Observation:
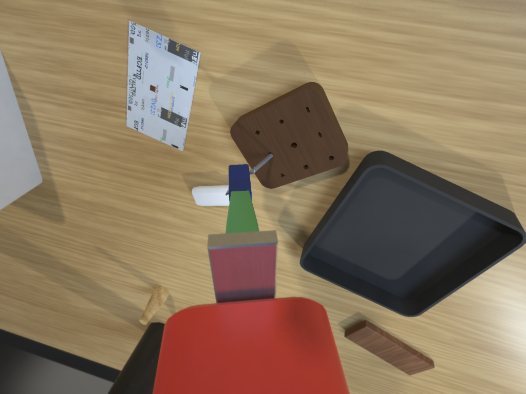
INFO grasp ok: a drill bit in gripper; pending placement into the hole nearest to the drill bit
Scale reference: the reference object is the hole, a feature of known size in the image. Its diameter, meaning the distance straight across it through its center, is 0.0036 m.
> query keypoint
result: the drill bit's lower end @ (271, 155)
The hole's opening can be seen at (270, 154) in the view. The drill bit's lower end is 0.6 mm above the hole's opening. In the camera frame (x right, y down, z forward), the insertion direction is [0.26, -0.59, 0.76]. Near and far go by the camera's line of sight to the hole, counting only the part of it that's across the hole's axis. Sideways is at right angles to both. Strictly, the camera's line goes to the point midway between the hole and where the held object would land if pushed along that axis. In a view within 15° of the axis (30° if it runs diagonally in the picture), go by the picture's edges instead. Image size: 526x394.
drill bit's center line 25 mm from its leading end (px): (251, 172)
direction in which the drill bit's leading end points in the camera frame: [0.56, -0.57, 0.60]
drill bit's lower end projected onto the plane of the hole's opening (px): (271, 154)
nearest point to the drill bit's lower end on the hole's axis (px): (270, 155)
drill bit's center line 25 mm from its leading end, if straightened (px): (262, 172)

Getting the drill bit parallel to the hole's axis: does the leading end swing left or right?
left

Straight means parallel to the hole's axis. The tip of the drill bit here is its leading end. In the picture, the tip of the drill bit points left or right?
right

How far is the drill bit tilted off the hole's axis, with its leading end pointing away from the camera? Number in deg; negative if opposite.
-13

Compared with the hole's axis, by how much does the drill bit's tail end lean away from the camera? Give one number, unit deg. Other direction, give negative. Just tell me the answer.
13

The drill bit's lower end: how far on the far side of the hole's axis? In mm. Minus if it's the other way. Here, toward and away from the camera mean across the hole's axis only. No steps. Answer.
-0.5
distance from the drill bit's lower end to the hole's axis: 0.9 mm
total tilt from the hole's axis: 20 degrees
